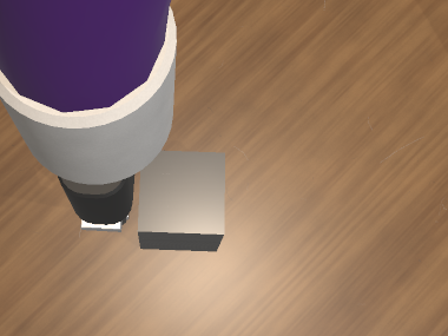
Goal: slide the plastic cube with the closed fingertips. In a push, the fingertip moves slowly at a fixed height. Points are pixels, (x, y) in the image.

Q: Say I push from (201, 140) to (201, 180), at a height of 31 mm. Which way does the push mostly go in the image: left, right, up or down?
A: down

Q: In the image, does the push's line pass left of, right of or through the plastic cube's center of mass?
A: Right of it

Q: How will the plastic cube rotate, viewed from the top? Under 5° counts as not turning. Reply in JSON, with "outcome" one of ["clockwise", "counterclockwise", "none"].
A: {"outcome": "clockwise"}
